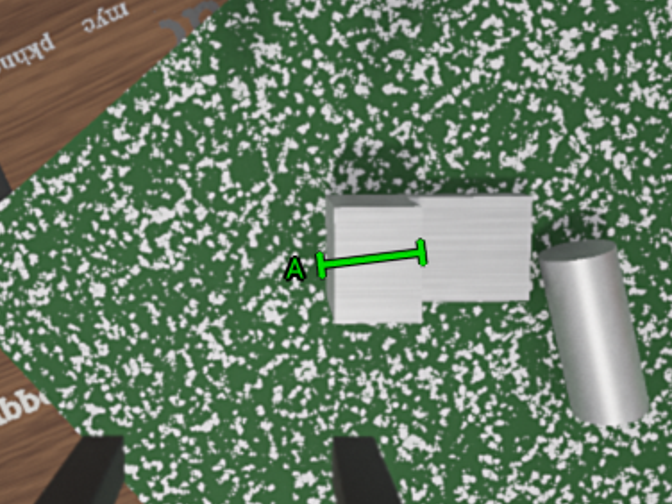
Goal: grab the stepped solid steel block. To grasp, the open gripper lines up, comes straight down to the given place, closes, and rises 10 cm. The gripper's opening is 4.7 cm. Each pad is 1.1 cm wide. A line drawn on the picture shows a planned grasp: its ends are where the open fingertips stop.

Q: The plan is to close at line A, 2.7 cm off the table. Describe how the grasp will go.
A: It's held firmly, and lifts cleanly.
